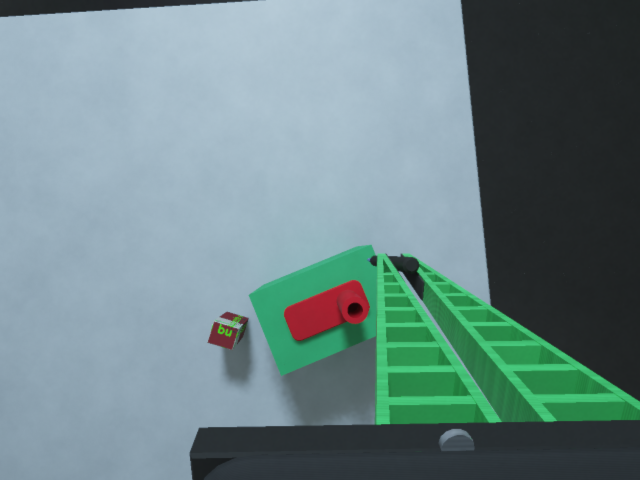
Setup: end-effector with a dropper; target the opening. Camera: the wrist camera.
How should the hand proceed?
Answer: Move the dropper 5 mm left and 38 mm down in the image. Then guide it straight in.
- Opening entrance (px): (355, 310)
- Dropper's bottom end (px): (367, 259)
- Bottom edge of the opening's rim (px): (355, 318)
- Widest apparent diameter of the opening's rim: 16 px
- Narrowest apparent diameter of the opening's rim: 15 px
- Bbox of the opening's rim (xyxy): [347, 302, 362, 318]
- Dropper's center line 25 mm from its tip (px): (374, 260)
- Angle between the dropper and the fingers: 17°
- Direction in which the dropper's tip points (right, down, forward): [-0.03, 0.03, 1.00]
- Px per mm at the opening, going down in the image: 1.3

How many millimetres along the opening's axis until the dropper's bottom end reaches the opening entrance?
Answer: Can't tell exactly when looking along the axis: probably 20 to 50 mm. A side view would settle it.
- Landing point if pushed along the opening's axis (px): (361, 258)
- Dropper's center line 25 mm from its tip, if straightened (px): (374, 260)
